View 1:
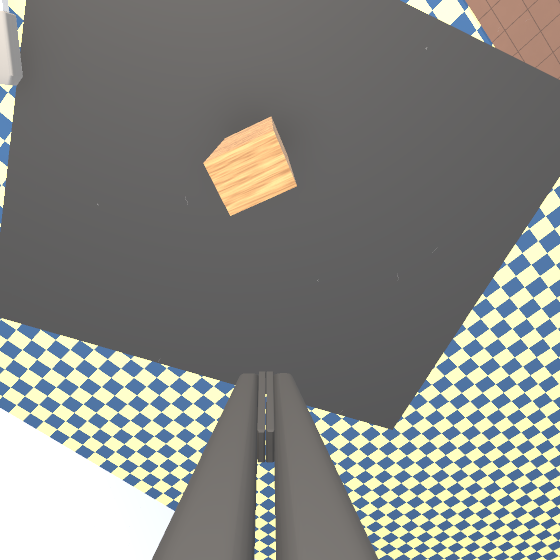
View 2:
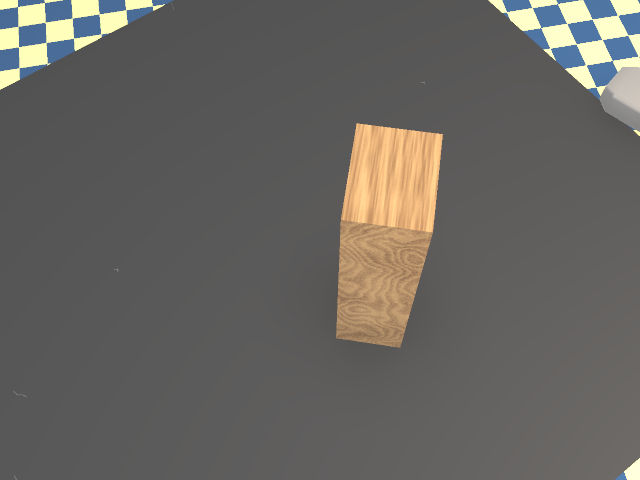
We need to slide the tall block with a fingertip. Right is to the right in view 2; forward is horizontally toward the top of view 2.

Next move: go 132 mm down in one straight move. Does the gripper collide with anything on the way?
No.
